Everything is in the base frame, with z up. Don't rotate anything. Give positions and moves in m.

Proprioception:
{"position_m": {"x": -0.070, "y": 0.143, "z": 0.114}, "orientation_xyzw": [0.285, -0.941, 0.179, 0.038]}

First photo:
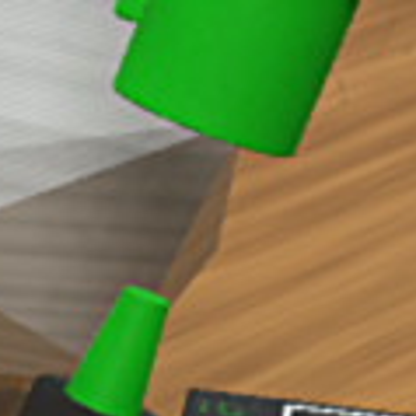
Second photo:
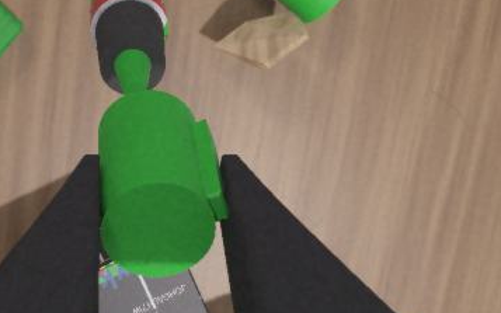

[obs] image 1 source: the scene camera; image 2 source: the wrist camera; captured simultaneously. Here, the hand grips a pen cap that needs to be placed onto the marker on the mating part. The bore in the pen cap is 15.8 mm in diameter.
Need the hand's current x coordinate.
-0.070 m
